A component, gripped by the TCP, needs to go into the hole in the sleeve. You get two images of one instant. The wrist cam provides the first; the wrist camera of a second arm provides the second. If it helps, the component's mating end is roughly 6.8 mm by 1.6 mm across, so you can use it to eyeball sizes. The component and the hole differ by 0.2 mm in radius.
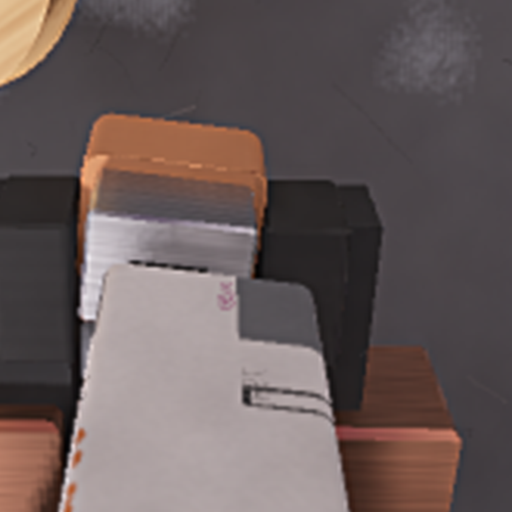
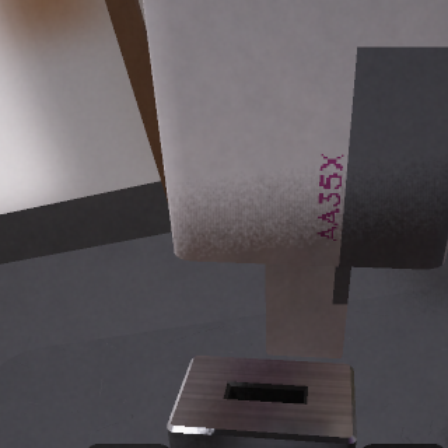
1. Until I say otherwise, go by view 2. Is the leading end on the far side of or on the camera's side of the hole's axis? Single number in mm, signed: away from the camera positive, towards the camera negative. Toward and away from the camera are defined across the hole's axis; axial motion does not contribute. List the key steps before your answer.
View 2: leading end at (304, 351), hole at (266, 392)
View 1: leading end at (200, 296), hole at (166, 277)
Let g be the gap along the axis, d the offset away from view 2's camera, and s the offset to the right in view 2
s ≈ 3.4 mm
In view 2 it looks 3.7 mm out along the axis: 0.78 g + 0.63 d - 0.03 s = 3.7
In view 1 it looks 1.6 mm out along the axis: 0.39 g - 0.92 d - 0.01 s = 1.6
Solving: g = 4.7 mm, d = 0.2 mm
Answer: 0.2
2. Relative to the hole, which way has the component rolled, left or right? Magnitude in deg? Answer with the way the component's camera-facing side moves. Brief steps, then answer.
Across its leading end, its midline runs from (267, 350) to (342, 353)
Matched to the hole, that would run from (267, 350) to (342, 353)
So it's rolled about 0°
Answer: 0 degrees
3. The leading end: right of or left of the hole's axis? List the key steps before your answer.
Leading end at (304, 351), hole at (266, 392)
Gap along the axis ≈ 4.6 mm
Pushed straight in, it lands at (302, 391)
Its miss has a component of 35.9 px right
Scale that way ≈ 10.43 px/mm
Offset = 35.9 / 10.43 = 3.4 mm
Answer: right
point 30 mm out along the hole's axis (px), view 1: (157, 427)
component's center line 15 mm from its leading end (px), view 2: (311, 180)
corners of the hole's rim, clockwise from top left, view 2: (230, 383), (304, 388), (303, 401), (227, 397)
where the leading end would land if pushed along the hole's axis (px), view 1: (200, 277)
